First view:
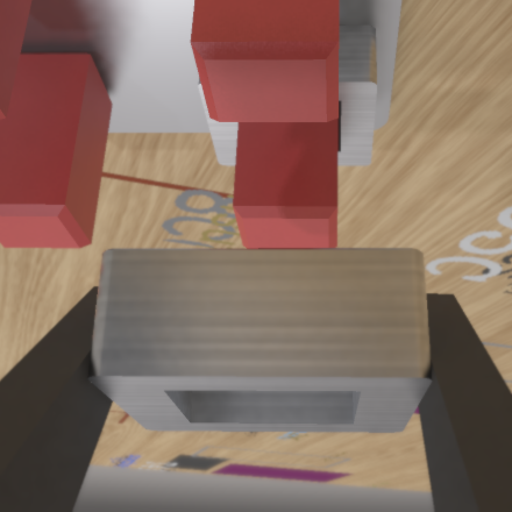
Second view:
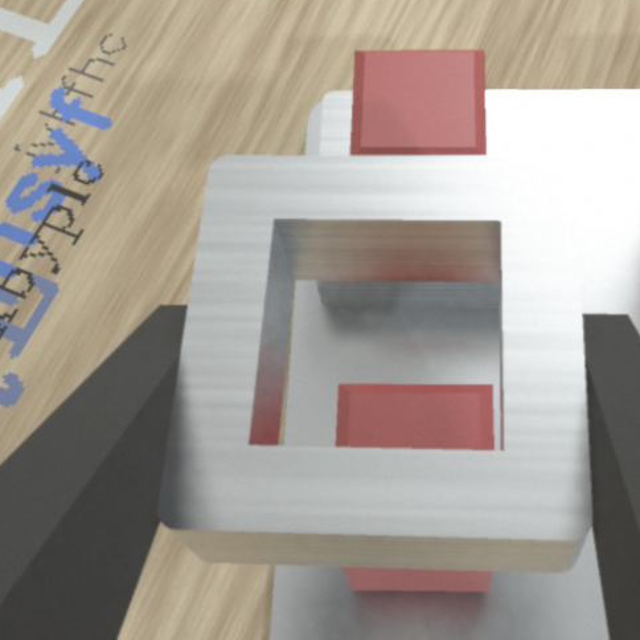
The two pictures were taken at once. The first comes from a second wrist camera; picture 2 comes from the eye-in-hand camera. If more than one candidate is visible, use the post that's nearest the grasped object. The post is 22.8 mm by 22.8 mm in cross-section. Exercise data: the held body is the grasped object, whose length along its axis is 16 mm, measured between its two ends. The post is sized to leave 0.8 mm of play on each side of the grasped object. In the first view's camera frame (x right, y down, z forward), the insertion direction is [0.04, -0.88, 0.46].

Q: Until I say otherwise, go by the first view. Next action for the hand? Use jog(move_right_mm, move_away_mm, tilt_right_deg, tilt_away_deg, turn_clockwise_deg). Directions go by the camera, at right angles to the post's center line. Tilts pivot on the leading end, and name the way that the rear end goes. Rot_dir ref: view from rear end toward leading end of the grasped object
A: jog(-1.5, 0.2, -1, -1, -1)

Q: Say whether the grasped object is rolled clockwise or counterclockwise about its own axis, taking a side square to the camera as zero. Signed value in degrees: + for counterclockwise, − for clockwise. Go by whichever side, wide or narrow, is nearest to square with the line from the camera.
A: 3

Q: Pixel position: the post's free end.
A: (268, 92)

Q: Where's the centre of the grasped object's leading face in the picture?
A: (269, 296)

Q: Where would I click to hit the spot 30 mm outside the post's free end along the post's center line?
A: (260, 265)

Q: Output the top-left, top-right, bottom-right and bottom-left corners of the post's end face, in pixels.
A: (204, 60), (325, 59), (326, 122), (218, 122)

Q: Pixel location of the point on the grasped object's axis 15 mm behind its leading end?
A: (267, 403)

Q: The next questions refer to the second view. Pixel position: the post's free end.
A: (414, 458)

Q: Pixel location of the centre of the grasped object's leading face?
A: (391, 380)

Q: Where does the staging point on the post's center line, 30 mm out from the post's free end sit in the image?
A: (406, 393)

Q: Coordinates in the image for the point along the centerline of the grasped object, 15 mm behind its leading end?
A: (381, 329)

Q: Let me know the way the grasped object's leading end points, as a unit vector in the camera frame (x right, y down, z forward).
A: [0.06, 0.52, 0.85]

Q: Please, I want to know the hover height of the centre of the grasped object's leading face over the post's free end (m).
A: 0.035 m

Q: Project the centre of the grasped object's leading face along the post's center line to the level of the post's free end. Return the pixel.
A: (403, 458)

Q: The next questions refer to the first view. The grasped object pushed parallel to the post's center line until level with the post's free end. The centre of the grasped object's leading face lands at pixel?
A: (277, 92)
